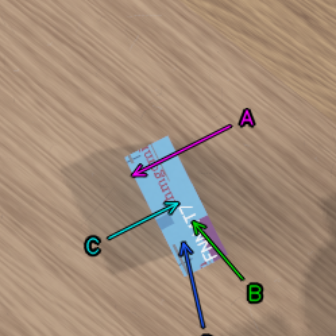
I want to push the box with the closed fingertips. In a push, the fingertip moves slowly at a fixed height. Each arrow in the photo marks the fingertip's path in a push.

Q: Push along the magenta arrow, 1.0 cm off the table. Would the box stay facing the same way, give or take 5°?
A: No
